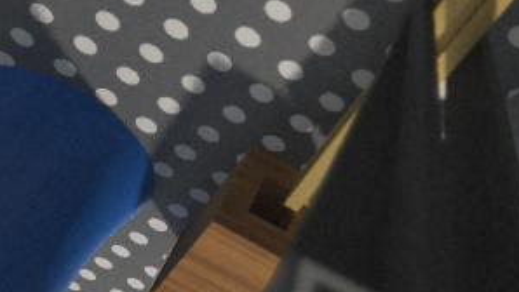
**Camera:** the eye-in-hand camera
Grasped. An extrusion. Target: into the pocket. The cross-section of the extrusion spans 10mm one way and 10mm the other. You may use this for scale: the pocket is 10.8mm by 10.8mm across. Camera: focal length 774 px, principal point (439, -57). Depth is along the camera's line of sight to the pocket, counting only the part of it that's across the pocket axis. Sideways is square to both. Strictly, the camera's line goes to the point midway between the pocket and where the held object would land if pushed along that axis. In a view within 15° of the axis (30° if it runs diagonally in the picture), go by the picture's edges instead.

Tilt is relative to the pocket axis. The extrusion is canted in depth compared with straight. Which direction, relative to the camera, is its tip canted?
Toward the camera

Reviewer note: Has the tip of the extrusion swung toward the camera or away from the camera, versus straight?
The tip has swung 2° toward the camera.

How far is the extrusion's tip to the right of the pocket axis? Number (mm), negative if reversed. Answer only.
5.2

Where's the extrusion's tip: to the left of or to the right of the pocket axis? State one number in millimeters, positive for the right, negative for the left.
5.2

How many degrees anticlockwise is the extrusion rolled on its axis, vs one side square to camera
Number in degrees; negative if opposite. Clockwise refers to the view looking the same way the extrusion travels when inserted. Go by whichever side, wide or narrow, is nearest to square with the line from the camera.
12

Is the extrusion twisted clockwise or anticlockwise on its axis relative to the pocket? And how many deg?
Clockwise, 3°

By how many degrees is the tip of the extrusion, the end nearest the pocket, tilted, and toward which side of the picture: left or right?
3° to the right

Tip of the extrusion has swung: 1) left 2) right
2

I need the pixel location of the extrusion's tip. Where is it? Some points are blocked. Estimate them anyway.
(309, 198)

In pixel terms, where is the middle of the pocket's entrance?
(275, 203)

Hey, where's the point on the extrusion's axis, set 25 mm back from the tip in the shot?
(354, 143)

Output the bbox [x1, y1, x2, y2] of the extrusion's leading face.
[283, 173, 333, 225]

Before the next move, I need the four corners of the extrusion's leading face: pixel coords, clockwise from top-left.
(299, 173), (333, 193), (319, 225), (283, 204)

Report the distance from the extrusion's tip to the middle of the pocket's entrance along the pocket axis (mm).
9.3 mm

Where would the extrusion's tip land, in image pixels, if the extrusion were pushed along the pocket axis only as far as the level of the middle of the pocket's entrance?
(293, 214)

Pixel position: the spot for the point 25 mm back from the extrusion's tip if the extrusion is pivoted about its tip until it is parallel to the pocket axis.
(355, 150)

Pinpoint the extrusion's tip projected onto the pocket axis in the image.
(290, 187)

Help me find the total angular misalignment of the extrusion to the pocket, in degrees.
4°
